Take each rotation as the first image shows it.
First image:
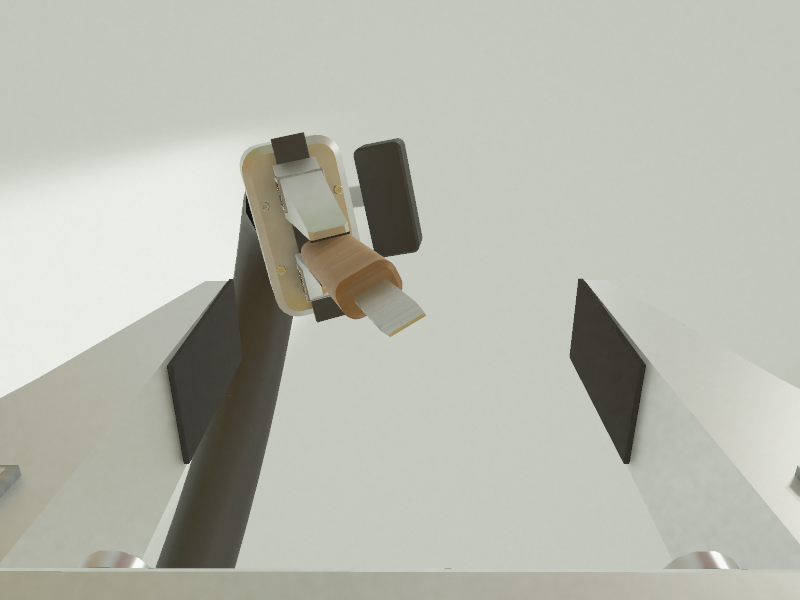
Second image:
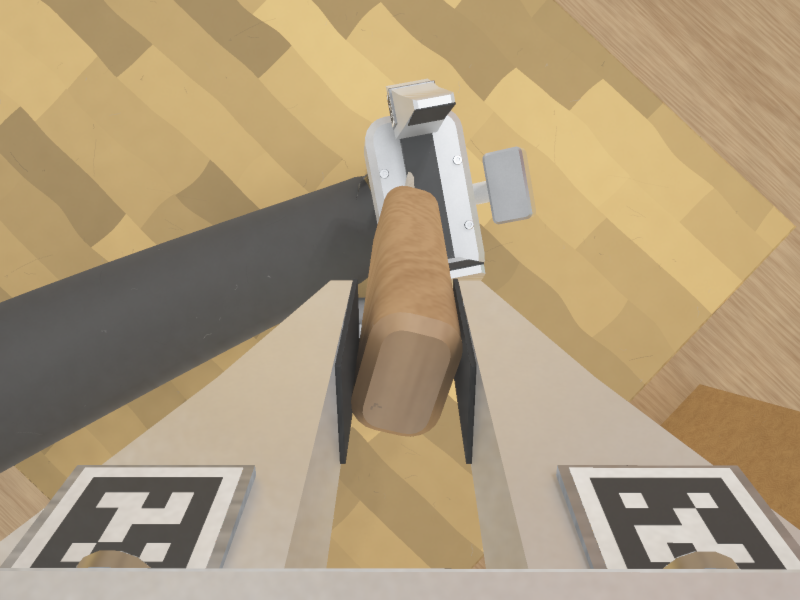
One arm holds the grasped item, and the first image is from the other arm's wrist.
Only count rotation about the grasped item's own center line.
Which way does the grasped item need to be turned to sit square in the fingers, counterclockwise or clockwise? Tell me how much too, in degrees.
clockwise, 15°
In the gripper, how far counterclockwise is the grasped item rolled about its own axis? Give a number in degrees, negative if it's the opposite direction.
+15
